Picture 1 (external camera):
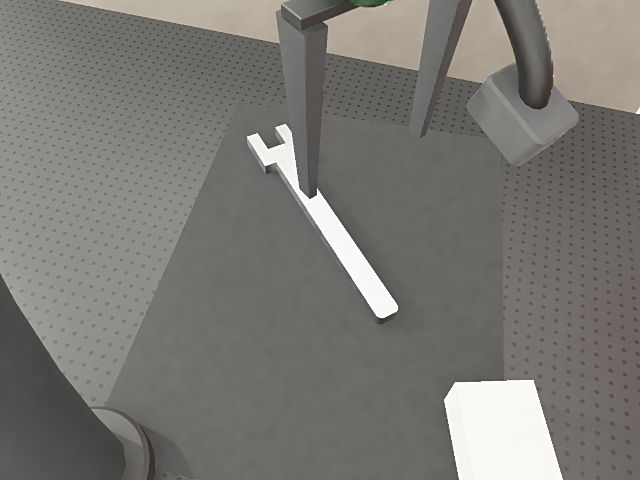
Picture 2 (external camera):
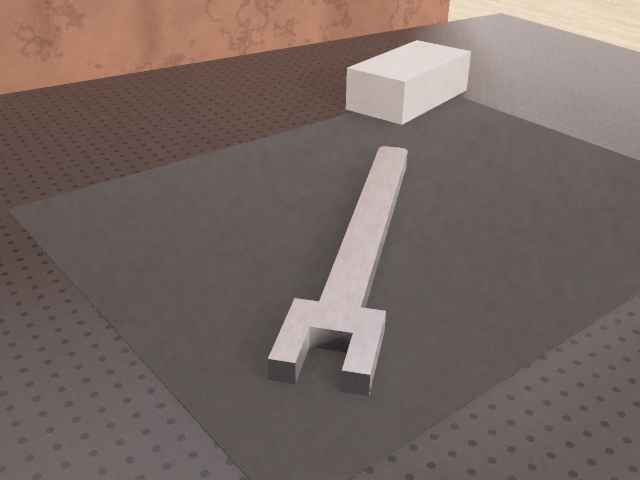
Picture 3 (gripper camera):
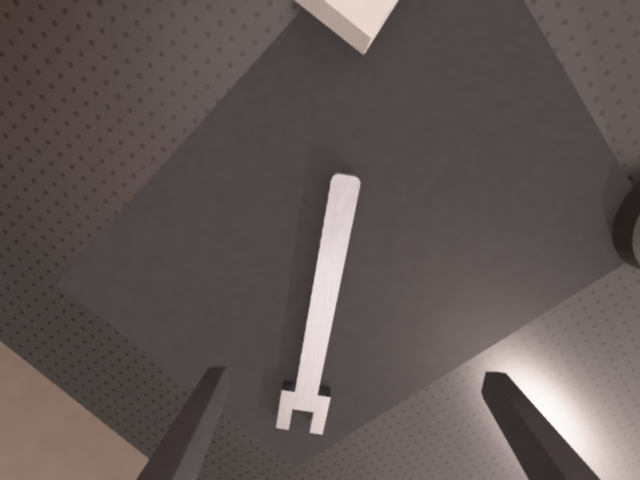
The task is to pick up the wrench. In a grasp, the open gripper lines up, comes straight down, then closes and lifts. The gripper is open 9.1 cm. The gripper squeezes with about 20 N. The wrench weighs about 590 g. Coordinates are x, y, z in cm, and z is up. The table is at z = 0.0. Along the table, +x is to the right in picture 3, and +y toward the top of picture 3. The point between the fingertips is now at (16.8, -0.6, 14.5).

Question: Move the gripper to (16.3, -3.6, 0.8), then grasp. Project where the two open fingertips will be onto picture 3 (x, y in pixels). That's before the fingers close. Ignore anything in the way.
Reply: (277, 280) and (388, 281)

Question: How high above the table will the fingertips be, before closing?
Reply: 0.8 cm

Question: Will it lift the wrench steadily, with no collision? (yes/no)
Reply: no
